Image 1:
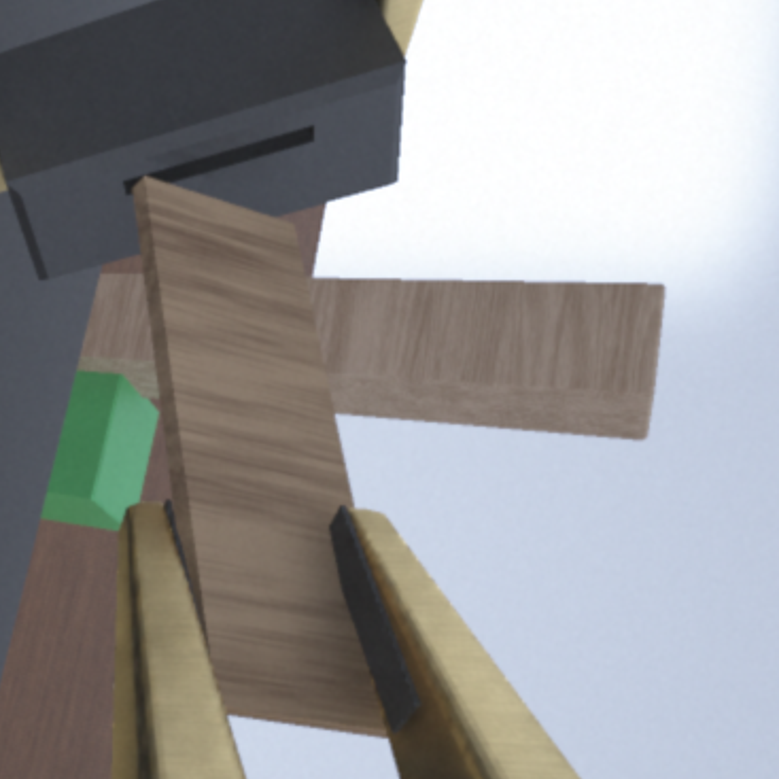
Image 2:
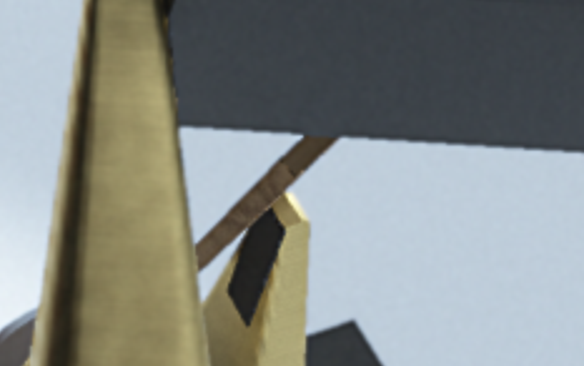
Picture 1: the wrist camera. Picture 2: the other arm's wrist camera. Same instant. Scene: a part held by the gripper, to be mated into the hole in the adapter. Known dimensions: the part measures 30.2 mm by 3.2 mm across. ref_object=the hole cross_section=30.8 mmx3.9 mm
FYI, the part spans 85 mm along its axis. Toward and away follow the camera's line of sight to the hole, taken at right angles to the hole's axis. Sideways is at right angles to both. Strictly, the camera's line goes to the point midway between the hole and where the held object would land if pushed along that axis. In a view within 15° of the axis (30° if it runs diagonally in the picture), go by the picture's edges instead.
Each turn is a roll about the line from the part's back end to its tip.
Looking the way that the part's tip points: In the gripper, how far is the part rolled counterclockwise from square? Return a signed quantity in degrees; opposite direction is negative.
-22
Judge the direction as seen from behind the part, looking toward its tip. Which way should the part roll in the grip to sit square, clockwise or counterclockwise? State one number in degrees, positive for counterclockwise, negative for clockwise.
22
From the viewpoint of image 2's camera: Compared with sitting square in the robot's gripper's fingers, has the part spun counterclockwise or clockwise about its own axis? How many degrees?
Counterclockwise, 22°
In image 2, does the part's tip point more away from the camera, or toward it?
Toward
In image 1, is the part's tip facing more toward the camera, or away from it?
Away
